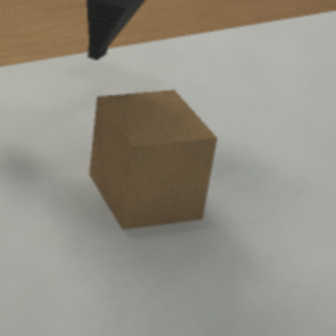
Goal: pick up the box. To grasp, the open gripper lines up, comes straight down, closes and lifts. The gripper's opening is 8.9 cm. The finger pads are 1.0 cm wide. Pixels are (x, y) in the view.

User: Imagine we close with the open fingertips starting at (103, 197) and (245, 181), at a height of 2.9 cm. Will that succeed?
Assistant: Yes
